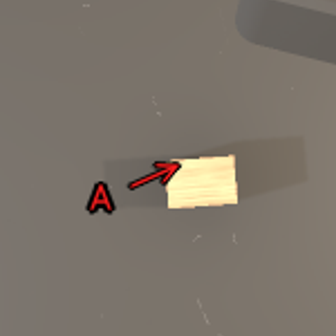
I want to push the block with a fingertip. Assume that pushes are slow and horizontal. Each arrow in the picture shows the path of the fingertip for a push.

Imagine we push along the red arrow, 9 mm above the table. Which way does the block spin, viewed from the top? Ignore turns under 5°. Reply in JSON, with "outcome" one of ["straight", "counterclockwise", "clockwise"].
{"outcome": "clockwise"}
